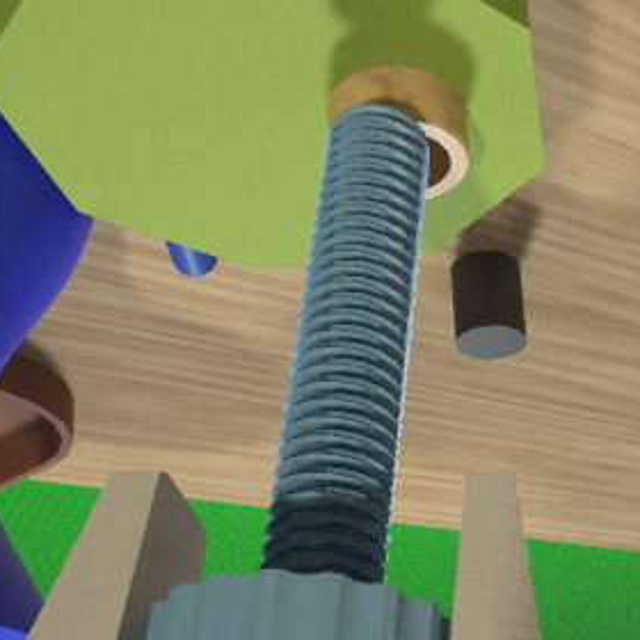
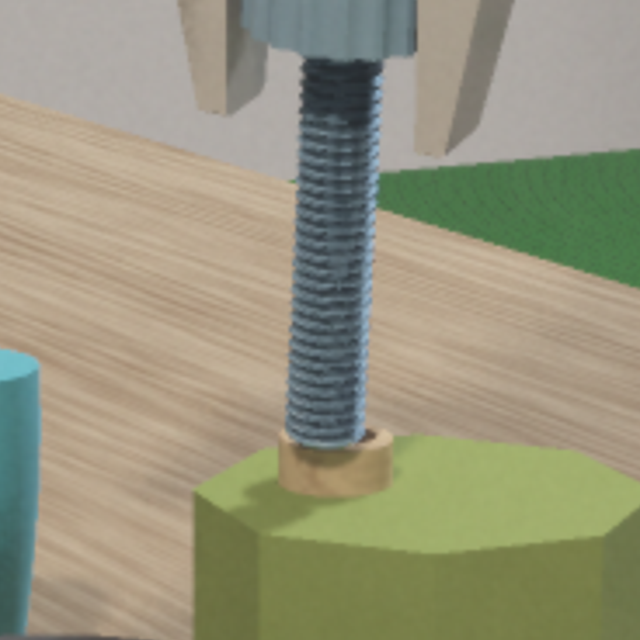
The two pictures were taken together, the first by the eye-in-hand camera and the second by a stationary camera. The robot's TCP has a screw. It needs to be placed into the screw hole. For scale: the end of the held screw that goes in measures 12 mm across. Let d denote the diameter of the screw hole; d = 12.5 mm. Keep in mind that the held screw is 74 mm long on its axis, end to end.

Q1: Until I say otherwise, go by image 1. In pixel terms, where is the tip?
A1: (380, 140)
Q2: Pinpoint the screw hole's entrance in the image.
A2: (400, 163)
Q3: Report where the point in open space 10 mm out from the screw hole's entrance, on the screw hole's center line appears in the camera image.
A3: (405, 233)
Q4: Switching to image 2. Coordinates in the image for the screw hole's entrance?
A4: (335, 435)
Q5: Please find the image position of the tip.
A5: (324, 432)
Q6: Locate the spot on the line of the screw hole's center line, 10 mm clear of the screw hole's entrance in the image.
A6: (336, 369)
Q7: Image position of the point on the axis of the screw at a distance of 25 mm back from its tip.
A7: (332, 276)
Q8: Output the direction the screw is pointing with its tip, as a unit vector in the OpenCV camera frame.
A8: [-0.08, 0.89, 0.45]
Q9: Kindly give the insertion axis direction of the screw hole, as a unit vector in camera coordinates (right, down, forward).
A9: [-0.03, 0.96, 0.26]
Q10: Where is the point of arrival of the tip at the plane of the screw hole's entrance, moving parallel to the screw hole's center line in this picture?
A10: (324, 446)
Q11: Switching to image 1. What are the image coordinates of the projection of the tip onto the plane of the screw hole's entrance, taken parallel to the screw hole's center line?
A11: (379, 125)
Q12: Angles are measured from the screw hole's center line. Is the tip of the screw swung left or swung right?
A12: It's swung right.
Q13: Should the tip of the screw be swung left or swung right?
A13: It should be swung left.
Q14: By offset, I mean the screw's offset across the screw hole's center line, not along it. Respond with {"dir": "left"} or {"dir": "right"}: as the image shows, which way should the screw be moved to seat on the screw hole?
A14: {"dir": "right"}
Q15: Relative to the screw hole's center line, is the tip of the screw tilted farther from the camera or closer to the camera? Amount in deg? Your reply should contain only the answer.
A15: 8.8 degrees farther
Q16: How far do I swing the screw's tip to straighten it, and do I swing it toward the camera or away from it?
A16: 8.8°, toward the camera
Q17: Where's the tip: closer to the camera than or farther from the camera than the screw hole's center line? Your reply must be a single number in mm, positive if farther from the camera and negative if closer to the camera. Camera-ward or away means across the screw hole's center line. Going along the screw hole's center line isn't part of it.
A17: -7
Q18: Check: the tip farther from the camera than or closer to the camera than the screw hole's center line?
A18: closer
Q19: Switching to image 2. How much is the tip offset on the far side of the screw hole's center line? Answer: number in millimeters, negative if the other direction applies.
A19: -7
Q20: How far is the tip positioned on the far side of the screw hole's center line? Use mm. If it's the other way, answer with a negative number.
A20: -7
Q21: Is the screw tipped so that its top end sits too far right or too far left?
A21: right
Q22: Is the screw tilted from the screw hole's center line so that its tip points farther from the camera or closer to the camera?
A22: farther
